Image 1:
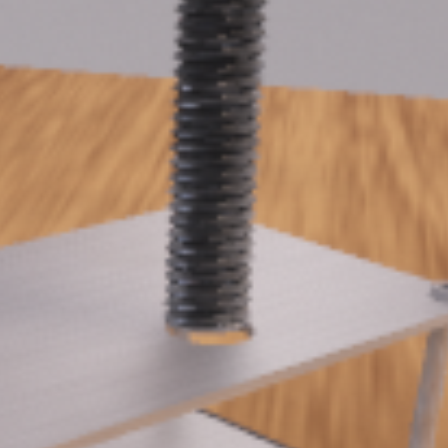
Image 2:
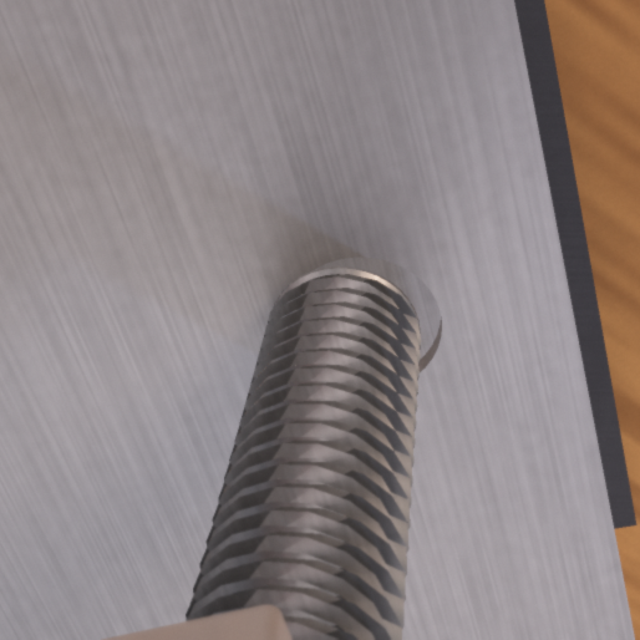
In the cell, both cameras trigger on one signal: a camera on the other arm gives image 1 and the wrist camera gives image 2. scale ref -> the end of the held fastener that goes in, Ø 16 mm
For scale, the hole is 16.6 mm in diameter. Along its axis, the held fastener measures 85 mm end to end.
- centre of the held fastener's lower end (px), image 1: (206, 321)
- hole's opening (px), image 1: (209, 328)
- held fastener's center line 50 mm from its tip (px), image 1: (219, 38)
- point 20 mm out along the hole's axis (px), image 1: (220, 221)
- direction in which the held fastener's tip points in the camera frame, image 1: [0.01, 0.90, 0.43]
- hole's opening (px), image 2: (360, 328)
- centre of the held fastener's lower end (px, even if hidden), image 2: (344, 329)
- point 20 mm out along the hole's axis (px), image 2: (358, 449)
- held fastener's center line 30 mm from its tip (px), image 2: (310, 533)
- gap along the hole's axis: 0.7 mm
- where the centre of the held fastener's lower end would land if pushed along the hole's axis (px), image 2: (344, 325)
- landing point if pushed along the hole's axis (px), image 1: (206, 325)
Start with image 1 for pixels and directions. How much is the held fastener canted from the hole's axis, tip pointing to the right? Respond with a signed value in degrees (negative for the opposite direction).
3
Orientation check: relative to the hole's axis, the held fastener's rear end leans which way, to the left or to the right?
left
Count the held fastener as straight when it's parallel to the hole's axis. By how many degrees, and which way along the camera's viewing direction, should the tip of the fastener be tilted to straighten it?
3° away from the camera
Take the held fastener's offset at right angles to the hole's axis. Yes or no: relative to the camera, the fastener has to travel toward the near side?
Yes
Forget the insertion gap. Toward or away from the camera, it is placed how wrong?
Too far away from the camera
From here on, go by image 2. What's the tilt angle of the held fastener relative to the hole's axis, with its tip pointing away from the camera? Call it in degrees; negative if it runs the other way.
-1
